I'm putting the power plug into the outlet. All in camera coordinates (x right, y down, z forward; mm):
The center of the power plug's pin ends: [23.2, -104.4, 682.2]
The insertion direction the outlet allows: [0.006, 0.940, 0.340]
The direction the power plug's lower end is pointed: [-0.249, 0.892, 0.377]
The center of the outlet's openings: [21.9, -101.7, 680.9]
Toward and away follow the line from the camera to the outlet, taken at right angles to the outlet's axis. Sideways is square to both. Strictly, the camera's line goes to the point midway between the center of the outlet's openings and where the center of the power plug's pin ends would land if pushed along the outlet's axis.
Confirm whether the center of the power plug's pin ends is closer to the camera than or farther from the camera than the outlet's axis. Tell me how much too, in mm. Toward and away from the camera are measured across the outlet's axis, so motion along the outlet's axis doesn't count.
Farther, 2.2 mm
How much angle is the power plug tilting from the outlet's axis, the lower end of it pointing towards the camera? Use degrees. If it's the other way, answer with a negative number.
-3
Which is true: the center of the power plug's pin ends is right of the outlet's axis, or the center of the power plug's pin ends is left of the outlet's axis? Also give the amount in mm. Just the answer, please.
Right, 1.2 mm
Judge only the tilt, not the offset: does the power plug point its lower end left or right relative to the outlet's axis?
Left
